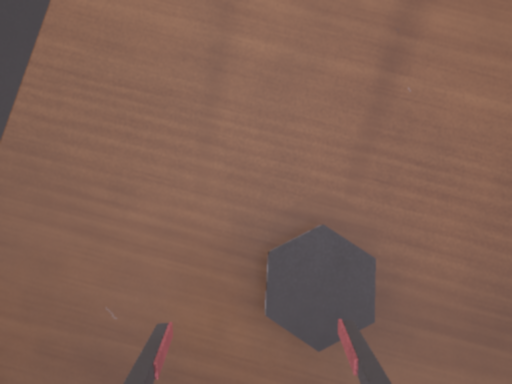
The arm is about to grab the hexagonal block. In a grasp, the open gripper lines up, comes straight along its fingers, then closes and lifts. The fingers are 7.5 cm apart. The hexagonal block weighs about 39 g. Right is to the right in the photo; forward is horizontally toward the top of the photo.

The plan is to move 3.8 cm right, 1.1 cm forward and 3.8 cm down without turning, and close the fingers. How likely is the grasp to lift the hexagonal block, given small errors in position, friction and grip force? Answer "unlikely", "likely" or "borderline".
likely
